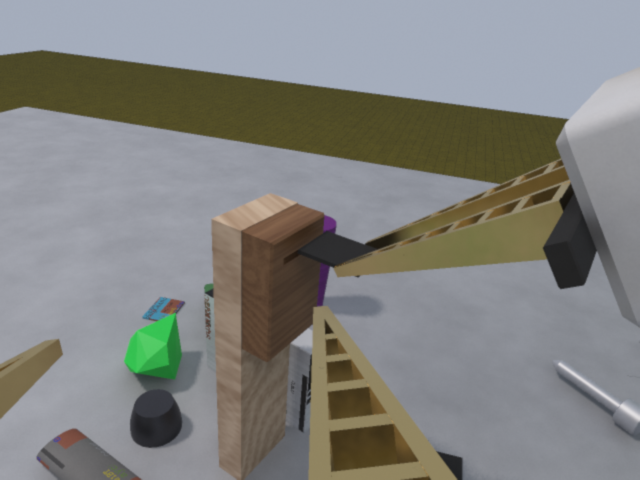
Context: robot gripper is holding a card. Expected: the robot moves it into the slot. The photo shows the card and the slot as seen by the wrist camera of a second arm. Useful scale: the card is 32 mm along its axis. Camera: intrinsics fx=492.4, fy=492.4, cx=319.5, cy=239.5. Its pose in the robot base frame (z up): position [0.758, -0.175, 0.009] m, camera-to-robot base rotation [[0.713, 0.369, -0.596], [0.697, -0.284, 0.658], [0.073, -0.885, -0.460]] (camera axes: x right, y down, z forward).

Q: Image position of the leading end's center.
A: [312, 241]
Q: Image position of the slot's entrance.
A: [300, 251]
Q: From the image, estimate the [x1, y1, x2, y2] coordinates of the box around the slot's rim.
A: [283, 238, 315, 265]
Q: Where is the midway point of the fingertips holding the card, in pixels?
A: [353, 258]
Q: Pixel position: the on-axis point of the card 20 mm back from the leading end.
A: [348, 255]
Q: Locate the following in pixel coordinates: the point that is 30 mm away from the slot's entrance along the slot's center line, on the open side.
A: [355, 273]
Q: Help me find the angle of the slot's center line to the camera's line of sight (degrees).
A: 60.7 degrees
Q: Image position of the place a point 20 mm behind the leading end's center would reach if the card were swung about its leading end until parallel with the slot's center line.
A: [348, 255]
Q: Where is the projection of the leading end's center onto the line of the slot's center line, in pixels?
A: [304, 253]
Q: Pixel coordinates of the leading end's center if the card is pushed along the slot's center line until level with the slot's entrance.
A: [308, 240]
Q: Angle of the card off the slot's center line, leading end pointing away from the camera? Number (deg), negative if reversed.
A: 0.0
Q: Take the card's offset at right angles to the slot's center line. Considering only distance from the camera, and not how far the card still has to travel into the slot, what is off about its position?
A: It is too far from the camera
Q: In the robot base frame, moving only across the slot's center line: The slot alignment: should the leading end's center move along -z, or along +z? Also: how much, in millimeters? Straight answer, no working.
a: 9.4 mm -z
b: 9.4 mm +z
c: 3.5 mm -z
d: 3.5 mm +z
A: c
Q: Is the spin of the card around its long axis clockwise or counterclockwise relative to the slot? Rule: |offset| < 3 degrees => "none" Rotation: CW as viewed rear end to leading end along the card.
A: none
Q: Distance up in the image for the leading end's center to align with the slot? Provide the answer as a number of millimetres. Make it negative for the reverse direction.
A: -6.4
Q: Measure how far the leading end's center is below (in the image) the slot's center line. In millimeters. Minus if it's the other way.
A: -6.4
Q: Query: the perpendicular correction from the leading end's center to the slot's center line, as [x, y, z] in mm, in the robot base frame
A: [1.2, -6.3, -3.5]
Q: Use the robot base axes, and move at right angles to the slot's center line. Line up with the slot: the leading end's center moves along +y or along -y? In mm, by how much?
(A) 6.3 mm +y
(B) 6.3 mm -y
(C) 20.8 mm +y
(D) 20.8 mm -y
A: B
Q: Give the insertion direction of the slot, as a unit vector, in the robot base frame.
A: [-0.98, -0.18, 0.00]
